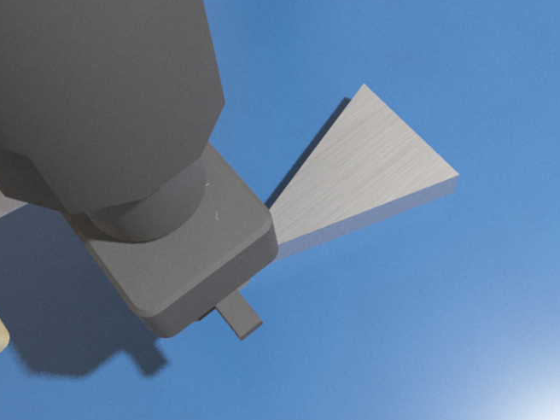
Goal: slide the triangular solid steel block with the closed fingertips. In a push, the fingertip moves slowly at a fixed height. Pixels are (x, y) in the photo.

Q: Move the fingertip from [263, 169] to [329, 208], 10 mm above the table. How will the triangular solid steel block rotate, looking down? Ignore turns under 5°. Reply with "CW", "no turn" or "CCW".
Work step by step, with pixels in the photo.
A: In the photo, it goes mostly right.
The center of mass is at [353, 179].
The push's line passes below the center of mass.
Pushing right, below the center of mass, turns it counterclockwise.
Answer: CCW
